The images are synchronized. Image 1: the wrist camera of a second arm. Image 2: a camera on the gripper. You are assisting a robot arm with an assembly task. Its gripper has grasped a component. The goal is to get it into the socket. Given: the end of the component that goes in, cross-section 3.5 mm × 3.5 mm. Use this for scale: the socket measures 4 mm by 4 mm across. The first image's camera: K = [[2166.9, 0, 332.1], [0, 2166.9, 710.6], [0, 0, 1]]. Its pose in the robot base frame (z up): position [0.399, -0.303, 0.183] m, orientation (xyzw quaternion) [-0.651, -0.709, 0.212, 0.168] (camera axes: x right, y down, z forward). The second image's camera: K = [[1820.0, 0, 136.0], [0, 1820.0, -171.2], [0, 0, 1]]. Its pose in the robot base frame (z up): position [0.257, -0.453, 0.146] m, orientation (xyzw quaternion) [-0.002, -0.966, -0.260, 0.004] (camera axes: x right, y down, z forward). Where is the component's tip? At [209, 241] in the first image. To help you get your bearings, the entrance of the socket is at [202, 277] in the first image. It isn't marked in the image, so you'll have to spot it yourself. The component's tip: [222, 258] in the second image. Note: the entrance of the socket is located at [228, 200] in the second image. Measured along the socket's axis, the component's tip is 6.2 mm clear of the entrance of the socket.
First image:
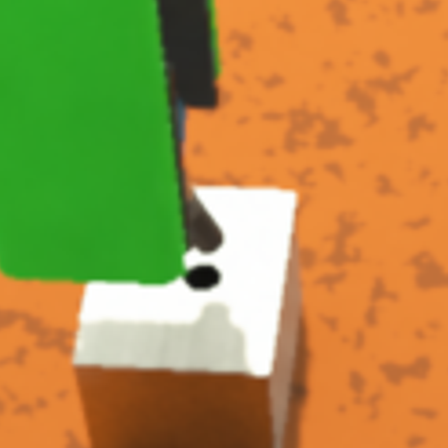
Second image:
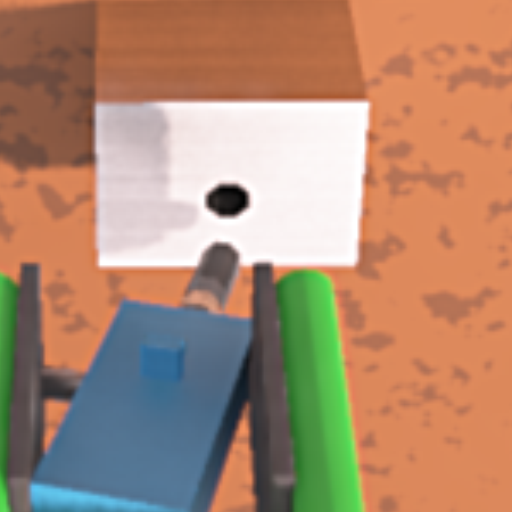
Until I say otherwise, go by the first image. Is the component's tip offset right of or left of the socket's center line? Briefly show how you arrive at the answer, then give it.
Tip at [209, 241], socket at [202, 277]
Gap along the axis ≈ 6.2 mm
Pushed straight in, it lands at [215, 283]
Its miss has a component of 11.4 px right
Scale that way ≈ 9.76 px/mm
Offset = 11.4 / 9.76 = 1.2 mm
So: Right

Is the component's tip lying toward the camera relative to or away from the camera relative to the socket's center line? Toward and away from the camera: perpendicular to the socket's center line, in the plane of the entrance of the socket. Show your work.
The first image: tip at [209, 241], socket at [202, 277]
The second image: tip at [222, 258], socket at [228, 200]
Let g be the gap along the axis, d the offset away from the first image's camera, and s the offset to the right in the first image
s ≈ 1.2 mm
In the first image it looks 3.4 mm out along the axis: 0.68 g + 0.73 d = 3.4
In the second image it looks -0.9 mm across the axis (right is positive): 0.99 d + 0.14 s = -0.9
Solving: g = 6.2 mm, d = -1.1 mm
So: Toward

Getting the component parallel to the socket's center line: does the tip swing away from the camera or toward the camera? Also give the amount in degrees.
Toward, 11°
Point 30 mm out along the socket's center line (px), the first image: [173, 49]
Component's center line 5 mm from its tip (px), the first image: [191, 216]
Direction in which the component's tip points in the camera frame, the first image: [0.31, 0.29, 0.91]
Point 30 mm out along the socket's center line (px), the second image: [247, 457]
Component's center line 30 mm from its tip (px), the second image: [143, 446]
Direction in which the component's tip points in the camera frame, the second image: [0.24, -0.25, 0.94]
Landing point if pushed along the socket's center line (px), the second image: [219, 211]

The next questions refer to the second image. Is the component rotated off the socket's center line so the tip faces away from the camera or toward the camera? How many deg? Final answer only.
Away, 16°

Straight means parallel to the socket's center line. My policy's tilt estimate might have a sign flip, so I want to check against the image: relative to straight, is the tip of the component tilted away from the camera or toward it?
The tip is tilted away from the camera.
